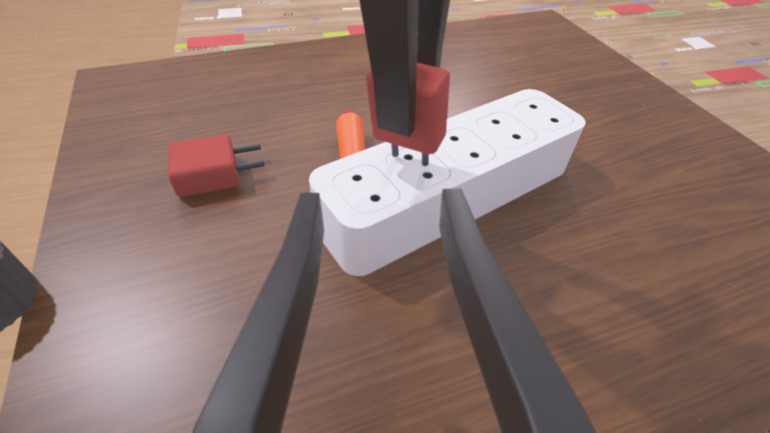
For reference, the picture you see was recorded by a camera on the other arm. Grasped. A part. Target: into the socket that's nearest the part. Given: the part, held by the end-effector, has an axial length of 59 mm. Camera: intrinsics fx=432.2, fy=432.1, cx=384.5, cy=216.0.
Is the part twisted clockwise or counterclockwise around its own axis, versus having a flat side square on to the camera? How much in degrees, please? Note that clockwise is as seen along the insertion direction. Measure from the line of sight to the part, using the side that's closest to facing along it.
25° clockwise
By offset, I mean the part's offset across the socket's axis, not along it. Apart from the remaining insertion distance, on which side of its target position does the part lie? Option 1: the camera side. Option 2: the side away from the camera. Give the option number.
2
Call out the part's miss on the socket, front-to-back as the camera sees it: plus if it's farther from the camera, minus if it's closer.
+2.2 mm
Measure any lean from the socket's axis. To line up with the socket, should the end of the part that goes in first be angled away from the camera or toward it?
toward
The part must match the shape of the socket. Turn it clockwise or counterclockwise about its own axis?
Clockwise
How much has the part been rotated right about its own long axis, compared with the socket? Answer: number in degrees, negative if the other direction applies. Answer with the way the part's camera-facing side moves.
31
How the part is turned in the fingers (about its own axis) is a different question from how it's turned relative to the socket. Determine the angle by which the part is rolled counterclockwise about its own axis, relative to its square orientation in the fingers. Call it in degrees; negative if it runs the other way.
0
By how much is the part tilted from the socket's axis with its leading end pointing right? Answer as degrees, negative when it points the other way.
5
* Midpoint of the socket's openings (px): [417, 166]
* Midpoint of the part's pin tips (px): [410, 159]
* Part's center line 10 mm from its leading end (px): [409, 147]
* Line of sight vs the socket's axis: 50°
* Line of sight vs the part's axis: 43°
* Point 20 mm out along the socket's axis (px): [421, 138]
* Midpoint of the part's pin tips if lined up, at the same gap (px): [418, 162]
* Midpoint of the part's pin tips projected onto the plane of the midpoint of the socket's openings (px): [409, 162]
